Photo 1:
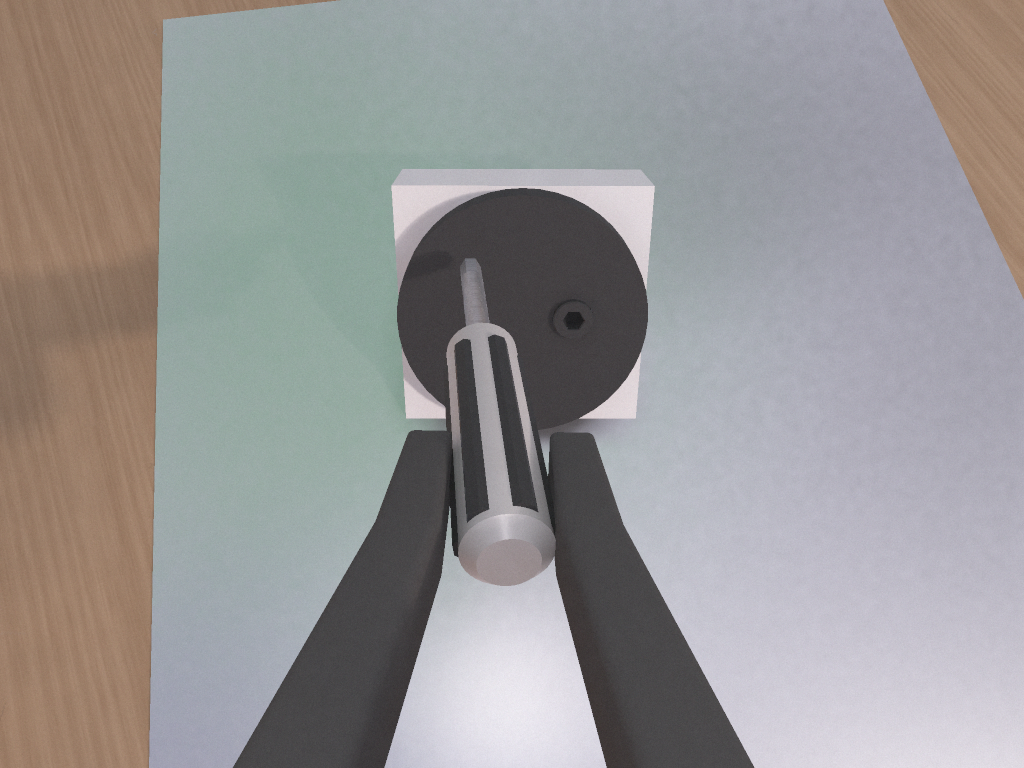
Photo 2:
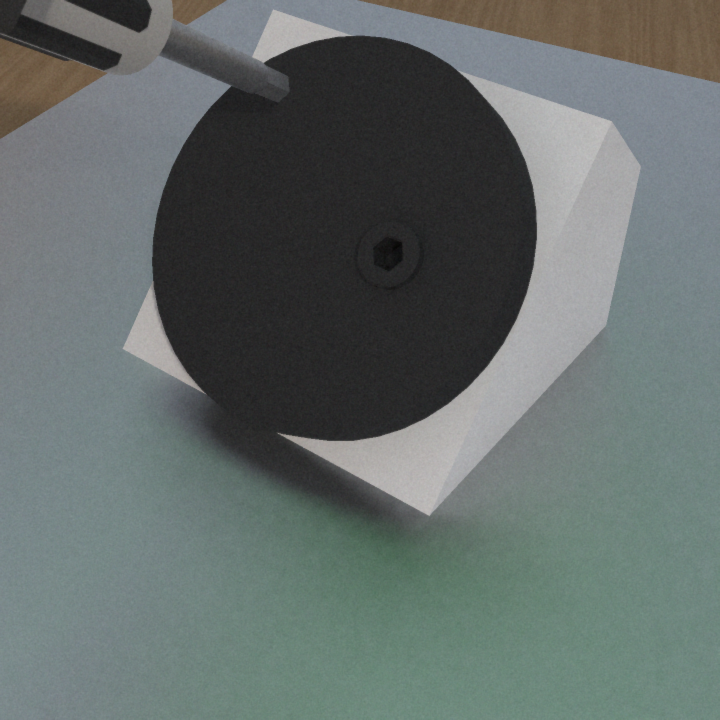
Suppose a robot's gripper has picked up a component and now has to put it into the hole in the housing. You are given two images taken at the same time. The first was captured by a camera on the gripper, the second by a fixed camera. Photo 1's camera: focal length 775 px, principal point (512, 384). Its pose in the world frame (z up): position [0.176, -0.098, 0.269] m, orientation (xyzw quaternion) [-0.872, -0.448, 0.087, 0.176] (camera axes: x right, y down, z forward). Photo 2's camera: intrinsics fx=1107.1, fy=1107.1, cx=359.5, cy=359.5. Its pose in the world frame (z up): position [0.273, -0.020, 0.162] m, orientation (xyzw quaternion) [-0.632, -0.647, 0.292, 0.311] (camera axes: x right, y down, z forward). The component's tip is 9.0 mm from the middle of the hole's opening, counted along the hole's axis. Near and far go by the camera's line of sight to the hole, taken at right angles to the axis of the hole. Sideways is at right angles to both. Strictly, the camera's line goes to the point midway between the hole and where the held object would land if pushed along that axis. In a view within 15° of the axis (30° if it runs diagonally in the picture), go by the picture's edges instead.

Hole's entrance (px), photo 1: (573, 321)
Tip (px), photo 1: (470, 266)
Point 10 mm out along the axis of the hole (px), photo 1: (575, 332)
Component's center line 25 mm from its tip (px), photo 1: (475, 304)
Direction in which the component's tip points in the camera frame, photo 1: [-0.10, -0.55, 0.83]
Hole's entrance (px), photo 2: (387, 253)
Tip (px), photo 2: (277, 87)
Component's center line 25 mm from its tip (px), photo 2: (213, 58)
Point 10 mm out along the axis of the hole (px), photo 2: (365, 241)
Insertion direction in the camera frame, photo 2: [0.42, 0.14, 0.90]
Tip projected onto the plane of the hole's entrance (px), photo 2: (298, 102)
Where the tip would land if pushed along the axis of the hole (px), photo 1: (471, 258)

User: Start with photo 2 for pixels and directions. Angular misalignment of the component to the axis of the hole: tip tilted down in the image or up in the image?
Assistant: Up

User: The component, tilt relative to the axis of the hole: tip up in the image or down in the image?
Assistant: Up

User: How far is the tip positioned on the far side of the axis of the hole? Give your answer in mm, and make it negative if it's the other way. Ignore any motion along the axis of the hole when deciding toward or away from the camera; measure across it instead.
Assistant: +36.3

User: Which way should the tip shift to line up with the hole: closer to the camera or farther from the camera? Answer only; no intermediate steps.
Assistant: Closer

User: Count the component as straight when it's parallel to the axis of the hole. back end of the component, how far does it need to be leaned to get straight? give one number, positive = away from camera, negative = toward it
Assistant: +7°

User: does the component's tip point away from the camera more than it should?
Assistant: yes

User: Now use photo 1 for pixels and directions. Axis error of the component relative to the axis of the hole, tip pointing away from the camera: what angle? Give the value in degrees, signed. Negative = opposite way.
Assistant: -8

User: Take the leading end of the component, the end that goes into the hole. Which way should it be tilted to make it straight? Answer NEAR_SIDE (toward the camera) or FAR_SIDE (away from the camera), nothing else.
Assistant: FAR_SIDE

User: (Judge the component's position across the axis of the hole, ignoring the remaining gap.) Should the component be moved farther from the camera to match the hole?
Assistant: Yes

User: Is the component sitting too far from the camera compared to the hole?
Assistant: No
